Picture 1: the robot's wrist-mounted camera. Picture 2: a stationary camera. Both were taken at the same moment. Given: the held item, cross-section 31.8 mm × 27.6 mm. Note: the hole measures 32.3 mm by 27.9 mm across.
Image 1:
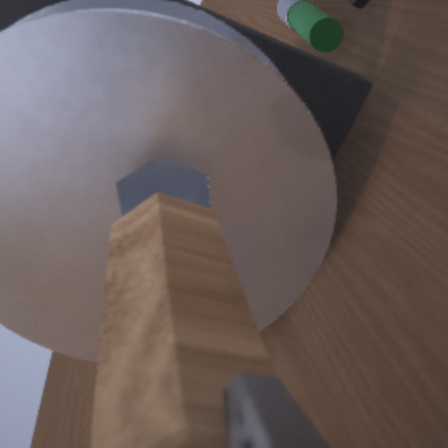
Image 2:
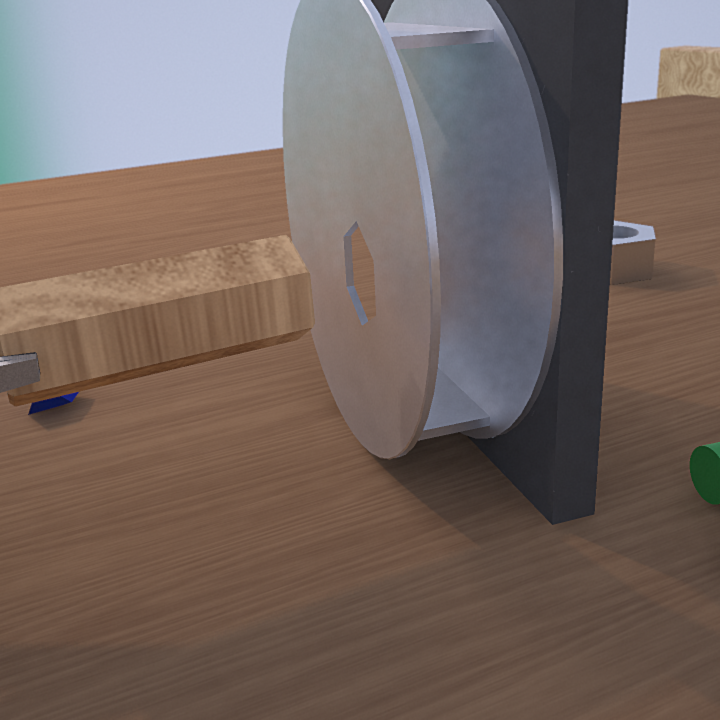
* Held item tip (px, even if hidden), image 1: (167, 240)
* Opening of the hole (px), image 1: (164, 201)
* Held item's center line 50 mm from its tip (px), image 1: (183, 359)
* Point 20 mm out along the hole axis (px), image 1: (163, 238)
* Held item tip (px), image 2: (295, 287)
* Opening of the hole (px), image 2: (359, 274)
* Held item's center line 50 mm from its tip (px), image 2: (122, 324)
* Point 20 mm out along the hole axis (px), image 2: (293, 284)
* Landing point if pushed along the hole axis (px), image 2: (358, 278)
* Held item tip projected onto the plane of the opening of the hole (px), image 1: (167, 205)

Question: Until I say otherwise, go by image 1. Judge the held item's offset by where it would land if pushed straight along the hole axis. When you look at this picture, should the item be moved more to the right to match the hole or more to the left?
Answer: left

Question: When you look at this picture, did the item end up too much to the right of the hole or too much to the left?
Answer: right

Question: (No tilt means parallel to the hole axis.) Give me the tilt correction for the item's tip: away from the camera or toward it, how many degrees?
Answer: Toward the camera, 7.1°

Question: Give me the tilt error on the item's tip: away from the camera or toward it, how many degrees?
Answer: Away from the camera, 7.1°

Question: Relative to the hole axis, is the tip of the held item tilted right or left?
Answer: Left

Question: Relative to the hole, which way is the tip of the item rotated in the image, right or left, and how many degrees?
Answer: Left, 3.5 degrees

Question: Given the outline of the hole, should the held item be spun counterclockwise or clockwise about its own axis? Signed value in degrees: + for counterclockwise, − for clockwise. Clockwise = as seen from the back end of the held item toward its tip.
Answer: -2.4
